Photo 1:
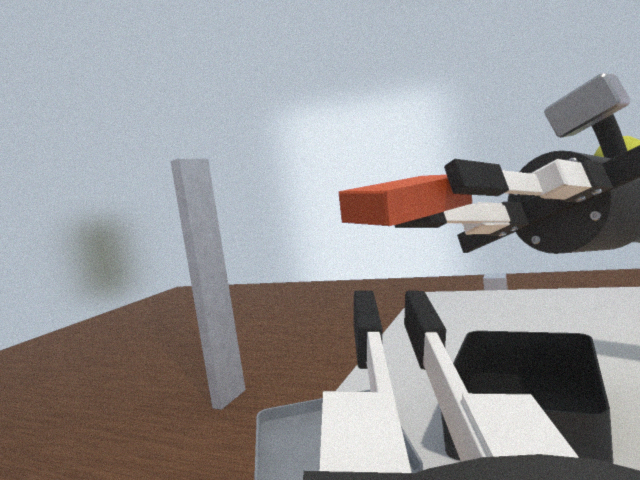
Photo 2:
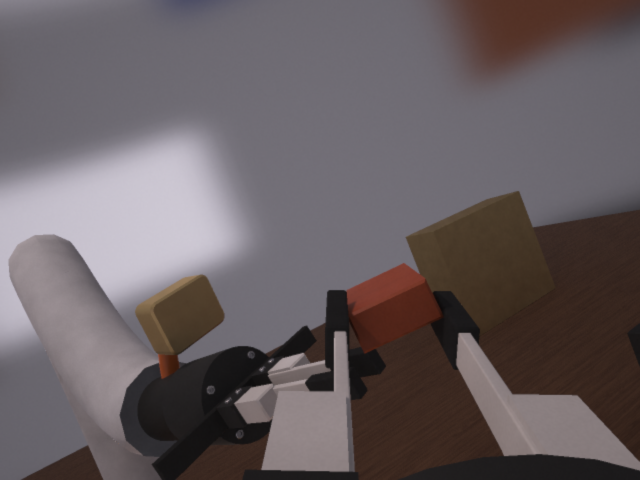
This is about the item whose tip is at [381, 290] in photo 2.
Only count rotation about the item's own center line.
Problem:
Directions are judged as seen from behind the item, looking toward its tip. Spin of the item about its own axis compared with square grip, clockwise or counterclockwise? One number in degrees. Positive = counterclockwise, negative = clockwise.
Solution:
+26
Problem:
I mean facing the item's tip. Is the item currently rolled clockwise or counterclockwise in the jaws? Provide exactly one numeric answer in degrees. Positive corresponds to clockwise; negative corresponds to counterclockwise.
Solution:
+26
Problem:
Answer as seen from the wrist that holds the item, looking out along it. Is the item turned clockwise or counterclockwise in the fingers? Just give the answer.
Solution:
Counterclockwise
